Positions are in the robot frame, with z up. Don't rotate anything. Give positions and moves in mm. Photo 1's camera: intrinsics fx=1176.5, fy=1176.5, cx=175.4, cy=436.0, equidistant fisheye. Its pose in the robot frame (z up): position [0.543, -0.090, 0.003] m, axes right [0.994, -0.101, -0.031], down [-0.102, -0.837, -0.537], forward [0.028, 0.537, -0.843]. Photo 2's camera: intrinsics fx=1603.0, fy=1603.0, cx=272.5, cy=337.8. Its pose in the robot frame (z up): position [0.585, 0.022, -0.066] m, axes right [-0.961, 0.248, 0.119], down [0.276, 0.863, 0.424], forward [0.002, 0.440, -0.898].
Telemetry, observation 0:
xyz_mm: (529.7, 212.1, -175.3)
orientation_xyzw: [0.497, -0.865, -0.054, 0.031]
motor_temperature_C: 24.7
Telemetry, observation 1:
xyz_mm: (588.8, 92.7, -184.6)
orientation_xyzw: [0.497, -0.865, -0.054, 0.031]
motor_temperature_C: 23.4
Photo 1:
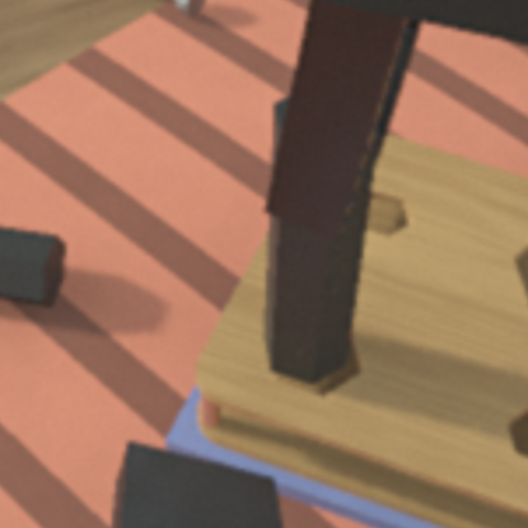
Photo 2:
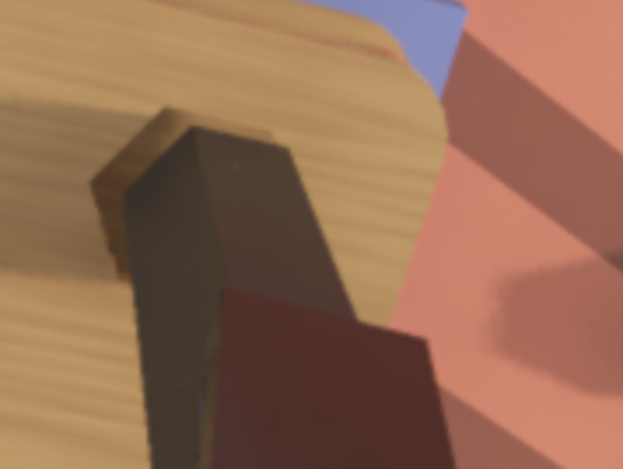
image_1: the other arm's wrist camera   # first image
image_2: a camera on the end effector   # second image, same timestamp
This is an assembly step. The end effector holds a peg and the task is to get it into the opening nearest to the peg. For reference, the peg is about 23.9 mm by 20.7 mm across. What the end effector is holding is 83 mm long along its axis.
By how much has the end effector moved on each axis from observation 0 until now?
(59.1, -119.4, -9.3)

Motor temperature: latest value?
23.4 C

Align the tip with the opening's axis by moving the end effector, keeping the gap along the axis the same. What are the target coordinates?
(591.4, 91.3, -184.6)
